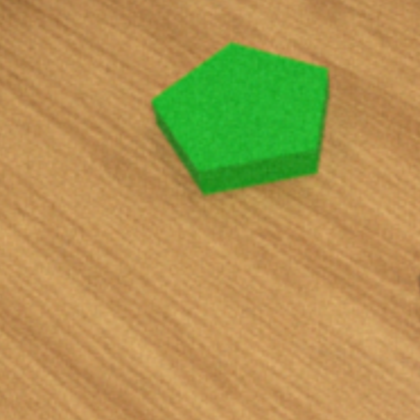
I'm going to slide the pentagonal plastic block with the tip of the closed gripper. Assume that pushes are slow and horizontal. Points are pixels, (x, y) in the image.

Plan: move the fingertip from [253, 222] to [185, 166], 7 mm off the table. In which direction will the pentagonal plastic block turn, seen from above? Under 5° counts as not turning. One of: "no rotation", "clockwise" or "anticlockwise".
clockwise
